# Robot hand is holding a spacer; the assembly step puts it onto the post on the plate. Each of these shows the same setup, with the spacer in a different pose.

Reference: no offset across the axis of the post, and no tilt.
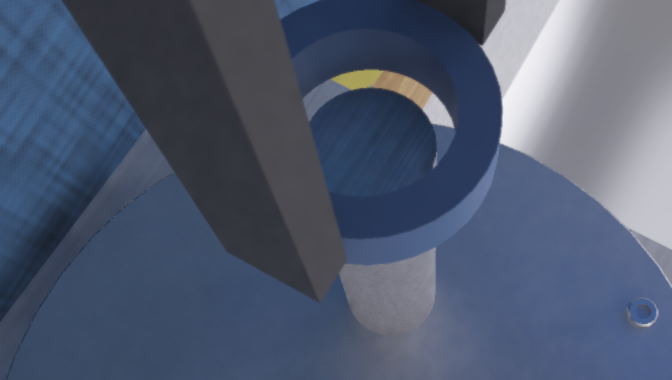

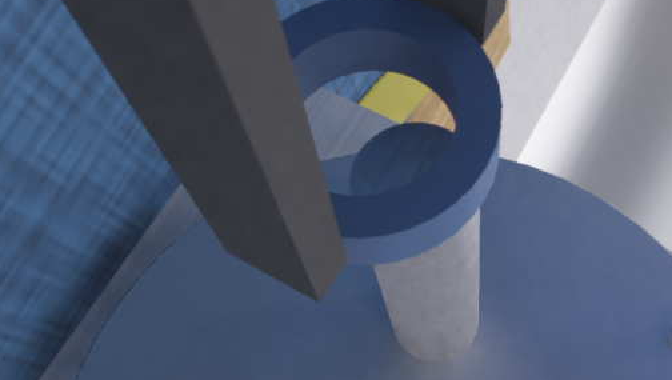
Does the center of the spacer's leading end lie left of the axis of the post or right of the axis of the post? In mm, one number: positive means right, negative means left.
-4
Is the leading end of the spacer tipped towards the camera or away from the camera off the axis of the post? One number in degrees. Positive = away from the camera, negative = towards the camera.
1.0
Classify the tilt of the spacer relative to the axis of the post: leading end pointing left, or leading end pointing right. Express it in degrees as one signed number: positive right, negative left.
-0.3
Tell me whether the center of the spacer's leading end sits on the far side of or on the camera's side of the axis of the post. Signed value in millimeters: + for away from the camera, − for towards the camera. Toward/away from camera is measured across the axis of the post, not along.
3
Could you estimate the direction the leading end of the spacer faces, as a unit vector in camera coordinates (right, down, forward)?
[0.04, 0.32, 0.95]
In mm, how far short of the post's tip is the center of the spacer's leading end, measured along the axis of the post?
4 mm

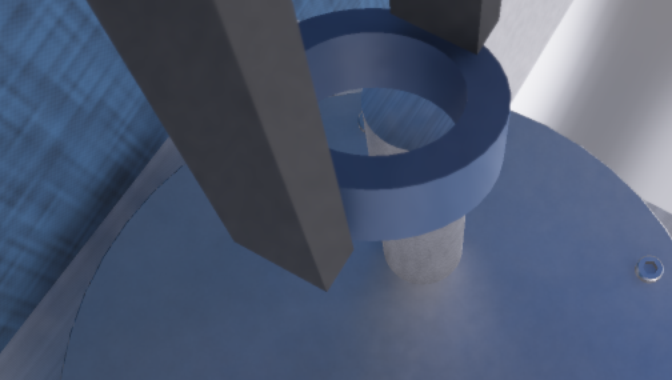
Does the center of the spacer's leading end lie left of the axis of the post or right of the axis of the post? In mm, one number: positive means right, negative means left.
-6
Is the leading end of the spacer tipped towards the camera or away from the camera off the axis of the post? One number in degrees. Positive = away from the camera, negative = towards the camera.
-18.4
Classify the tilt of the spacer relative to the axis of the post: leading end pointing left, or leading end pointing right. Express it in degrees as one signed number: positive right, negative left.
-3.6
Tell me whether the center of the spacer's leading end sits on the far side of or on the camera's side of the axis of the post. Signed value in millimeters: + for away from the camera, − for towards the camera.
-13
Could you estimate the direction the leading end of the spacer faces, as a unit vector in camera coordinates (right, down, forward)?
[-0.04, 0.60, 0.80]
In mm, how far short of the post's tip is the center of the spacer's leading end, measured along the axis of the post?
12 mm

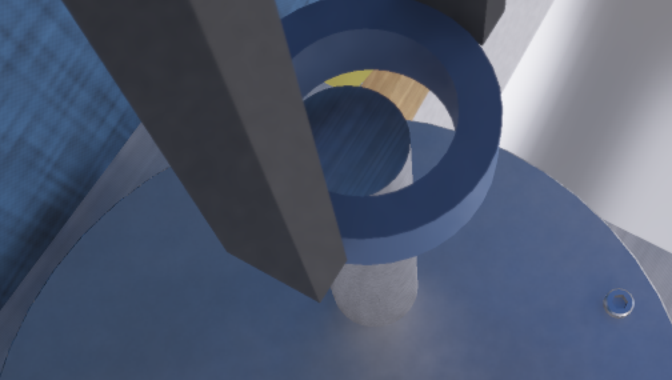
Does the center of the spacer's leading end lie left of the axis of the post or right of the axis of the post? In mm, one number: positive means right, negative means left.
3
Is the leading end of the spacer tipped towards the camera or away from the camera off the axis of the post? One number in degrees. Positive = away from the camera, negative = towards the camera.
0.0
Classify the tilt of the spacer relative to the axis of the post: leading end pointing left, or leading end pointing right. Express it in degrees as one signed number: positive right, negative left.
0.0
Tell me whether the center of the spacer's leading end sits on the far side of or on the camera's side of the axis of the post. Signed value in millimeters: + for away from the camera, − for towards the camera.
-3
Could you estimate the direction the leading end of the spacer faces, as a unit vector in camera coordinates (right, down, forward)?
[0.00, 0.31, 0.95]
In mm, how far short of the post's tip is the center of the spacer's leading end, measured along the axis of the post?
4 mm

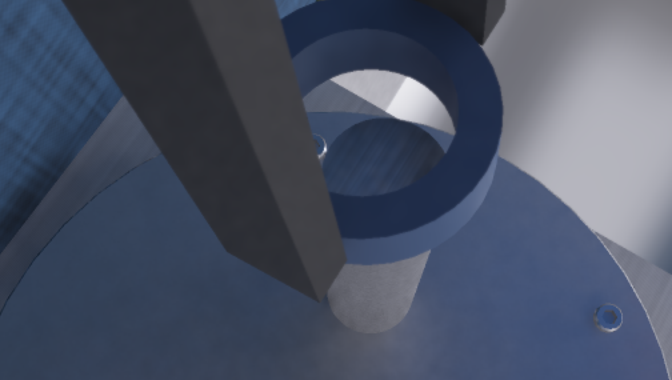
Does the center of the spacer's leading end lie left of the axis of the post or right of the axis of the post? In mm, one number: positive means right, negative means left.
-2
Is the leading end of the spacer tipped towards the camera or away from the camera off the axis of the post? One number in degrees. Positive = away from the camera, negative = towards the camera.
-3.3
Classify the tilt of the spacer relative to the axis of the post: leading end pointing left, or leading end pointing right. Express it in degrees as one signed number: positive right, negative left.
6.5
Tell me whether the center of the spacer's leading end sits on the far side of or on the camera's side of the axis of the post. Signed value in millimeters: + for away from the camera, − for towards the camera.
2
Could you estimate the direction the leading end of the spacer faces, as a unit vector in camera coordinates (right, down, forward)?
[0.00, 0.31, 0.95]
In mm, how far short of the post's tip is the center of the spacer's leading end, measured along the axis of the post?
3 mm

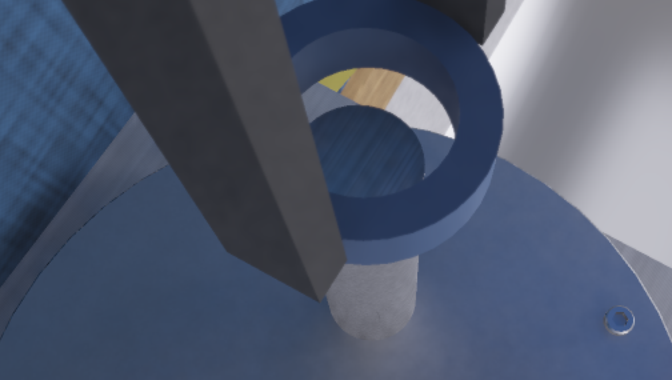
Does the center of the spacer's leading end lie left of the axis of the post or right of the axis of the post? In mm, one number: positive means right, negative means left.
1
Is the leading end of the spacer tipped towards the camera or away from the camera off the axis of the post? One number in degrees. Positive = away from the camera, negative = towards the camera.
0.0
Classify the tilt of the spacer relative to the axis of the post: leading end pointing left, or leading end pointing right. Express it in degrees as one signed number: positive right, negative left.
0.0
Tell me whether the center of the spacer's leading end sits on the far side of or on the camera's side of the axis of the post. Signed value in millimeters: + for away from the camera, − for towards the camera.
2
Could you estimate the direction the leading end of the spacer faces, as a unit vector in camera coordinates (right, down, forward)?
[-0.04, 0.29, 0.96]
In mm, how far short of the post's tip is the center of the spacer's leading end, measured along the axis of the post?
1 mm

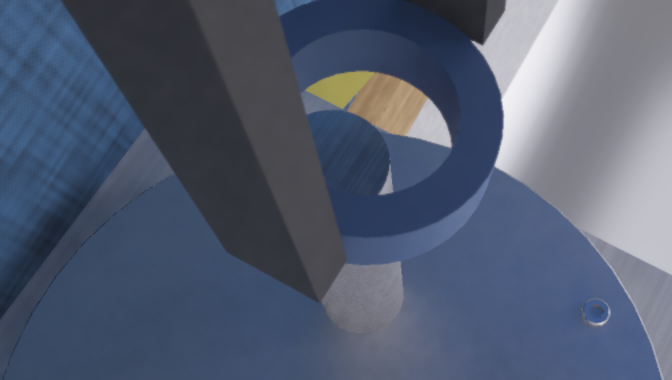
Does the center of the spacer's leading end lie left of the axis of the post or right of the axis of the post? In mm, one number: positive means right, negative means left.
4
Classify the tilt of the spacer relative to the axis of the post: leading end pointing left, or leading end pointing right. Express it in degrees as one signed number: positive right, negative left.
-5.9
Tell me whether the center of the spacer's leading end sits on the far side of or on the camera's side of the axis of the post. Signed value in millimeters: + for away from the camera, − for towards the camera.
-4
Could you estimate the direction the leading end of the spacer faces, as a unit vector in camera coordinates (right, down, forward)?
[-0.10, 0.33, 0.94]
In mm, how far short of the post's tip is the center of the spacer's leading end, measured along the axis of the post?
10 mm

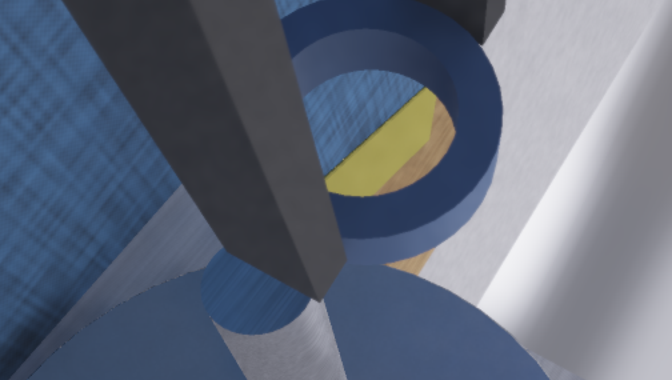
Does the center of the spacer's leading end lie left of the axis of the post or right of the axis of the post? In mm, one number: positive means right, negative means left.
17
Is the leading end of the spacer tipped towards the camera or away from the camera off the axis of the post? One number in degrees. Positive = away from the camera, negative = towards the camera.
8.6
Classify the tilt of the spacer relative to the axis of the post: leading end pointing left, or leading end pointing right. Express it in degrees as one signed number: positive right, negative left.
1.7
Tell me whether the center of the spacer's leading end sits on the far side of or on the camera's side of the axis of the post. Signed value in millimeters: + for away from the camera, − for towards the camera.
1
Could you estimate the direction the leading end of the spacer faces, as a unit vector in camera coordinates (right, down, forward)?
[0.00, 0.31, 0.95]
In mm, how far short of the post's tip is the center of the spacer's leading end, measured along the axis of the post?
21 mm
